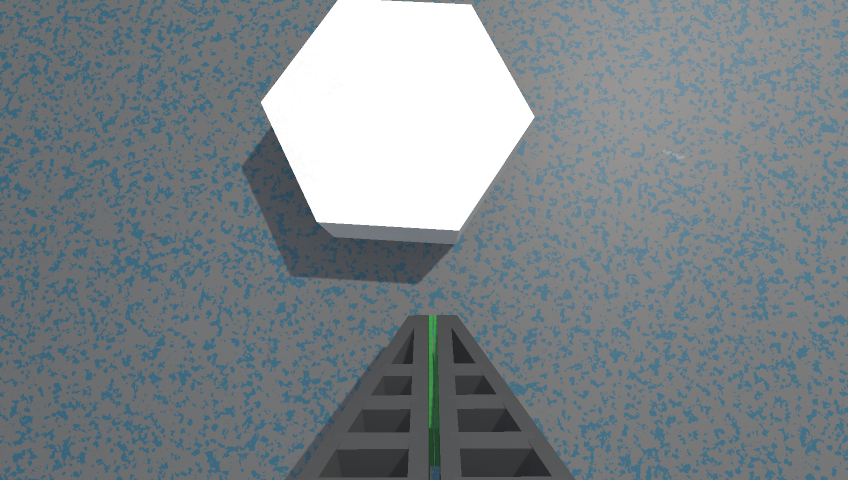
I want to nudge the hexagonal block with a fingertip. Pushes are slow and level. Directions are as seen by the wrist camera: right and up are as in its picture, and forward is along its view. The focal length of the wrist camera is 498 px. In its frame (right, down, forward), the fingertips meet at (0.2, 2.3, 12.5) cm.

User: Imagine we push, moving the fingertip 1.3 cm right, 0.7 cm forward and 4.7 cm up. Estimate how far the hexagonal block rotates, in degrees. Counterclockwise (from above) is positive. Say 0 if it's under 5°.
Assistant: 29
